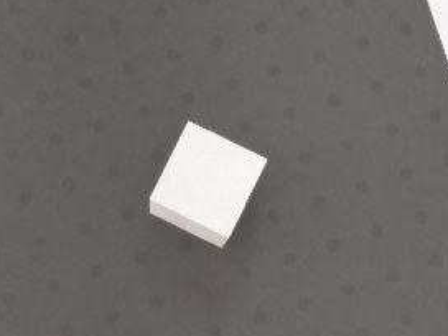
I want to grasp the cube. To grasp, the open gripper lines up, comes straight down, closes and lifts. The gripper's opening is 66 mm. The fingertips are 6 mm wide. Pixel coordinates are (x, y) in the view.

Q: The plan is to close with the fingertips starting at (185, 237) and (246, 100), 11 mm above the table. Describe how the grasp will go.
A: It's held firmly, and lifts cleanly.
